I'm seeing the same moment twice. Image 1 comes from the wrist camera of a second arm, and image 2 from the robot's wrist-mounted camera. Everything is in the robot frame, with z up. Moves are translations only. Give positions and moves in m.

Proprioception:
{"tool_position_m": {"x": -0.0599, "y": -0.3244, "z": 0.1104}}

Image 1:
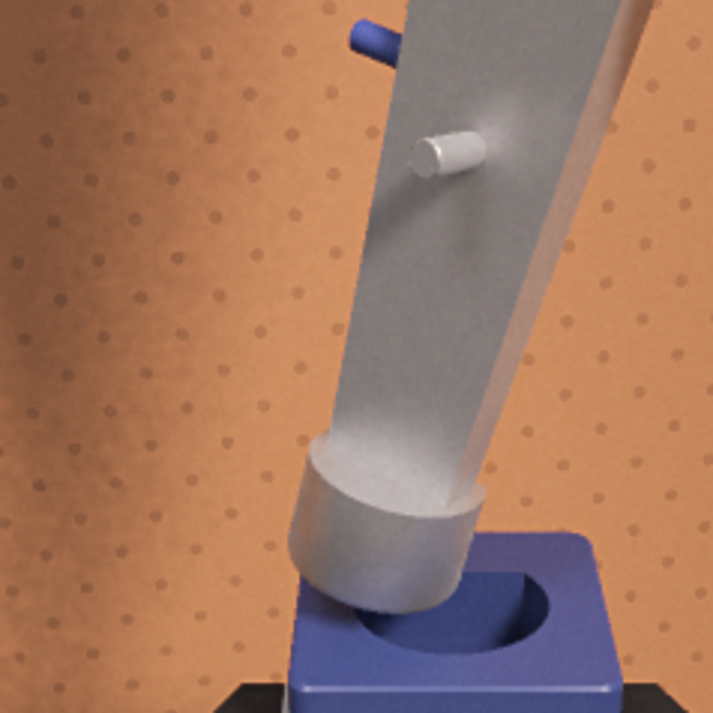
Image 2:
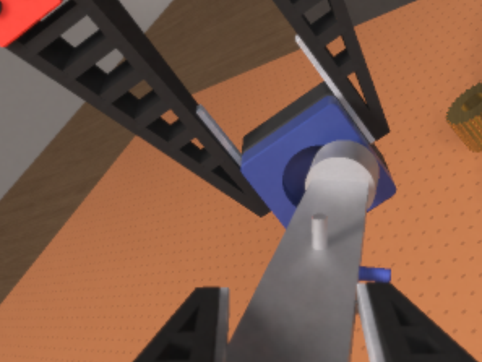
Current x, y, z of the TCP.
{"x": -0.0599, "y": -0.3244, "z": 0.1104}
